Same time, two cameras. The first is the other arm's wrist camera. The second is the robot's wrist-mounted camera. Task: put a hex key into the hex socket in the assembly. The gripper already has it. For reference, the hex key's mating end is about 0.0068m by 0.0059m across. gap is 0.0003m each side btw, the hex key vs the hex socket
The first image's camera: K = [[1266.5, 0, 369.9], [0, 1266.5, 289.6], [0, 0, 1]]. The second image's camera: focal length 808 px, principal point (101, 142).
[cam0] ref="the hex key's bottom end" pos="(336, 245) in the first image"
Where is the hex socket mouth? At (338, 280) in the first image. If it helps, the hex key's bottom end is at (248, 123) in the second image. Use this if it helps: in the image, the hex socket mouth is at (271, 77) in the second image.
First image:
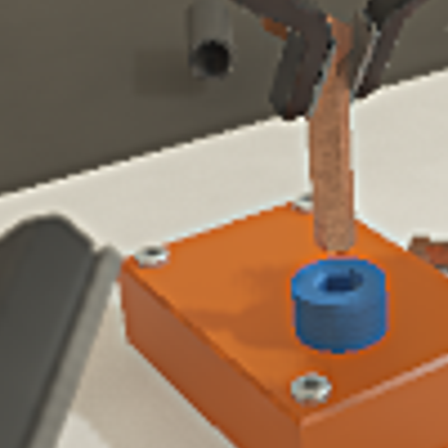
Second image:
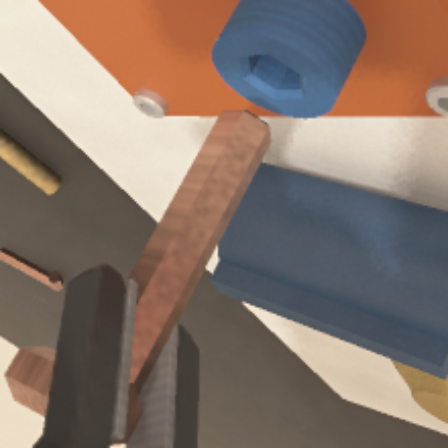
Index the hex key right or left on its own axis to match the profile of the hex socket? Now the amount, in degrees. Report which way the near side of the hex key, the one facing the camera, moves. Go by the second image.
0.0 degrees
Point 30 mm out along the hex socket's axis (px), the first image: (327, 112)
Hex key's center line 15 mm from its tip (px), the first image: (330, 161)
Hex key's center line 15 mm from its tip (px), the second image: (189, 232)
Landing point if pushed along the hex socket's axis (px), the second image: (272, 78)
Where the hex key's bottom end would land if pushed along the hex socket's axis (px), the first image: (338, 281)
